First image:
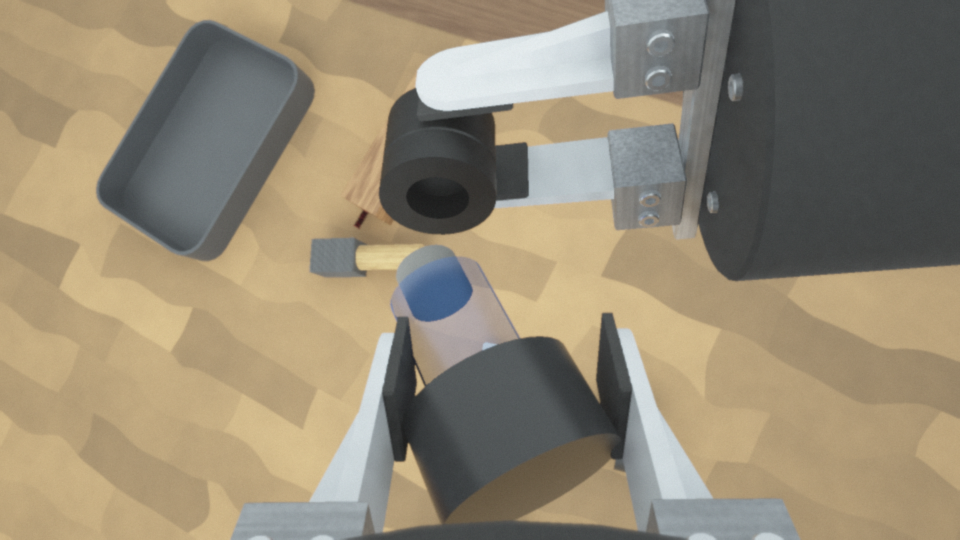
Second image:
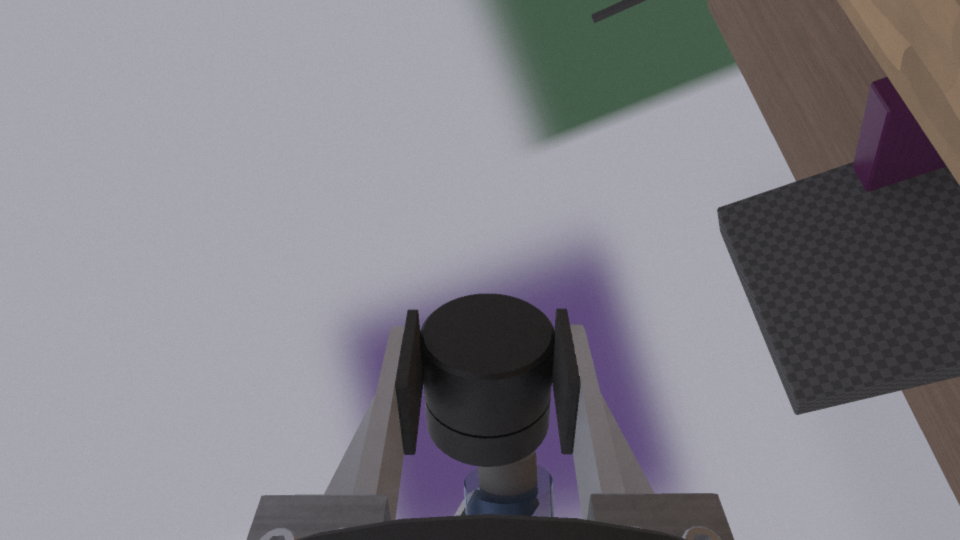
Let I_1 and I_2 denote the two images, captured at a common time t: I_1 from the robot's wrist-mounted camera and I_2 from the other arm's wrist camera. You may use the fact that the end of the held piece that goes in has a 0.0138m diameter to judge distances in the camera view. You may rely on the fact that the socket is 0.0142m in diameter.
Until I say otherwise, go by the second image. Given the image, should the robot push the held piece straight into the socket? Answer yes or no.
No. Tilt the held piece's rear end 3 degrees left and 24 degrees farther from the camera, pivoting on its tip. Move the held piece 4.2 mm left and 3.3 mm closer to the camera. Then slide it straight in.
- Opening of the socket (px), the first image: [437, 198]
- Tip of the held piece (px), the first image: [425, 265]
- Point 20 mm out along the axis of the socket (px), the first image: [433, 272]
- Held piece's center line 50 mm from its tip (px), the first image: [529, 476]
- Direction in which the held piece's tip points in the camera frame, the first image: [-0.41, -0.74, 0.54]
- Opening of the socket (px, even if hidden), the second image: [487, 417]
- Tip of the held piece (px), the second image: [506, 452]
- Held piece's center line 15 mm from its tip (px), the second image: [509, 511]
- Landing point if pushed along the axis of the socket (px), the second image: [507, 406]
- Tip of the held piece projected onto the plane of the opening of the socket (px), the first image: [428, 212]
